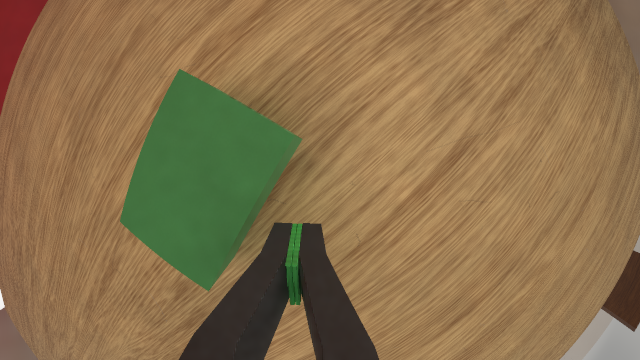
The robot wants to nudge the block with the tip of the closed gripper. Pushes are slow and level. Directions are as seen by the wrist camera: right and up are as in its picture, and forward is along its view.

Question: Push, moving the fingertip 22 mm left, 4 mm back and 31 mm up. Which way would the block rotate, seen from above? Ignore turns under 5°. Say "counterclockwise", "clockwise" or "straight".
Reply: counterclockwise
